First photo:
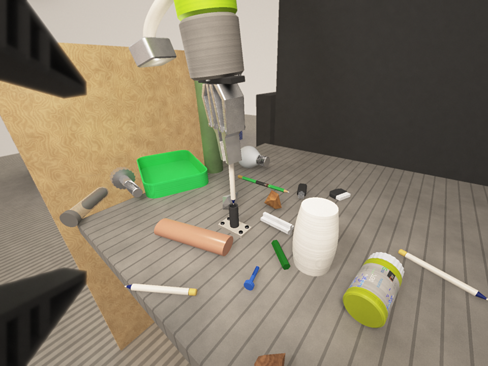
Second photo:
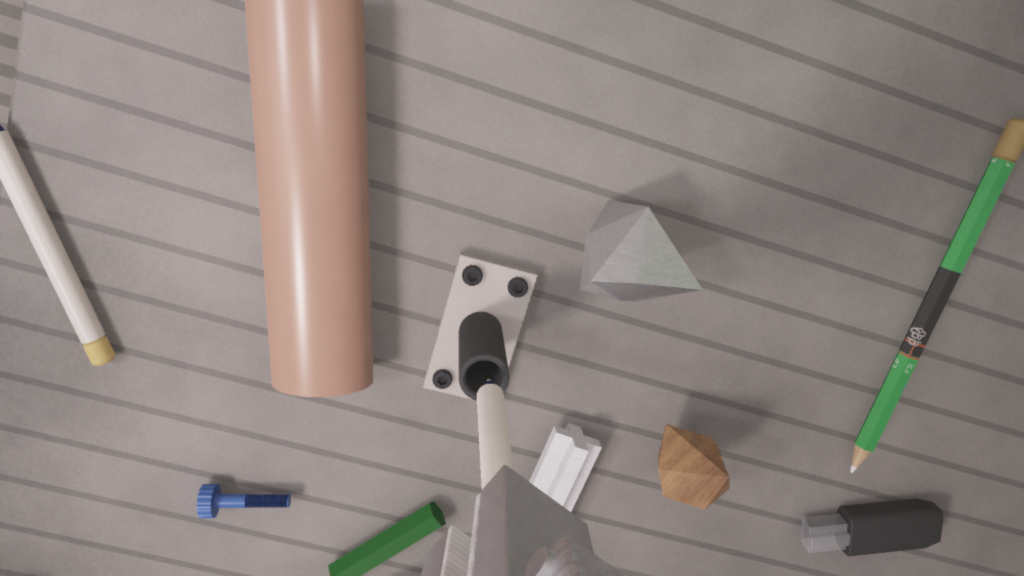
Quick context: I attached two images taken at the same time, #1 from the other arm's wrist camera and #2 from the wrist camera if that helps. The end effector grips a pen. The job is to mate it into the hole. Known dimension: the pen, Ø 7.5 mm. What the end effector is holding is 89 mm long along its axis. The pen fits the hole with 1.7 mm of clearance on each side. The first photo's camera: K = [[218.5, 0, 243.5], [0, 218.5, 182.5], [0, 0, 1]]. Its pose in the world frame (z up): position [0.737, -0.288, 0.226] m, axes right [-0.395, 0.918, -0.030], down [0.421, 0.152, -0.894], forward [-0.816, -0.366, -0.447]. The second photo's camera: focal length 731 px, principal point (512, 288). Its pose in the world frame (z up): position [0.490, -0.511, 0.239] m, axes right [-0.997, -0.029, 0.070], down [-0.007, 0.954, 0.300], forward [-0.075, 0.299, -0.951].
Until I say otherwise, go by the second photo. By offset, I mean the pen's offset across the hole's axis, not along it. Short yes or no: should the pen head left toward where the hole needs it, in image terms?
Yes
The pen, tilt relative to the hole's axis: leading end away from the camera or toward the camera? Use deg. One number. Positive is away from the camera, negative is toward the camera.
0.0
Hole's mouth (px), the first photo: (233, 205)
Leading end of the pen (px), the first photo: (233, 204)
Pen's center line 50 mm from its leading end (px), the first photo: (231, 175)
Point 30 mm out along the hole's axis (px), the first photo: (232, 188)
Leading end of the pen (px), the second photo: (488, 380)
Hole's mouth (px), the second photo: (484, 378)
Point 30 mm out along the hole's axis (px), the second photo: (488, 428)
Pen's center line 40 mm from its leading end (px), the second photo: (495, 450)
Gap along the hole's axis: 1.4 mm
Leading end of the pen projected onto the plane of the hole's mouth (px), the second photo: (488, 378)
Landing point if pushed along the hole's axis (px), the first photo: (233, 205)
